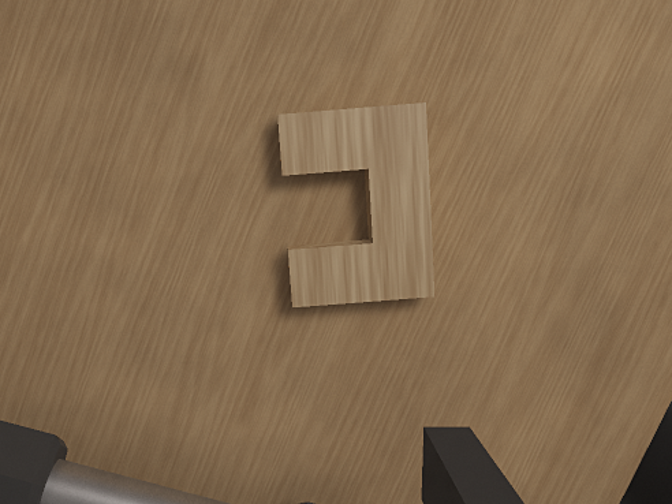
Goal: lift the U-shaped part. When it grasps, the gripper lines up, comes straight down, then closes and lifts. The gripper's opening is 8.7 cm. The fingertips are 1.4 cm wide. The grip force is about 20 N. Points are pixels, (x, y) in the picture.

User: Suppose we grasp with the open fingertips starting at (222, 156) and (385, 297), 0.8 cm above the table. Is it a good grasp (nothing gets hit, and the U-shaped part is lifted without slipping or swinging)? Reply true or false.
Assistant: false
